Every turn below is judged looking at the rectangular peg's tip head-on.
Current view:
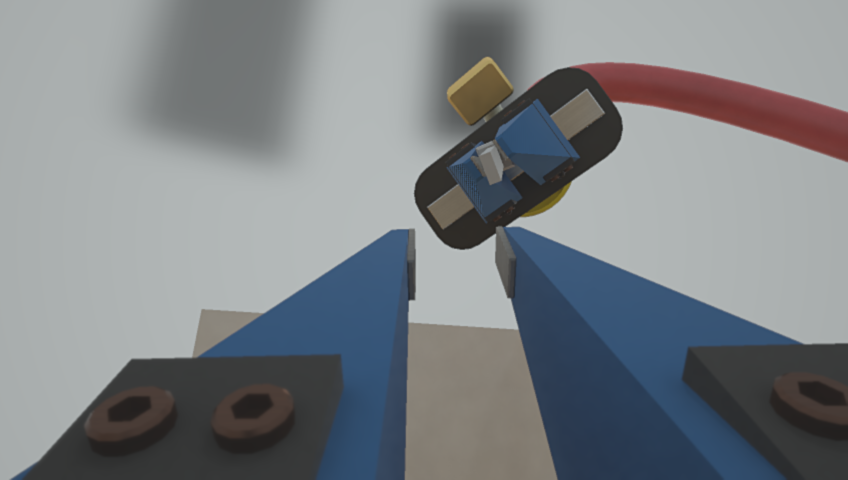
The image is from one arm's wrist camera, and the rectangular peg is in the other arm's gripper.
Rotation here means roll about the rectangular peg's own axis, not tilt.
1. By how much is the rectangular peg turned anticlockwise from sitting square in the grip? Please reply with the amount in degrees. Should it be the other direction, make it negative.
-15
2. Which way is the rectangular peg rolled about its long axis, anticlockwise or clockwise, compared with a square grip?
clockwise
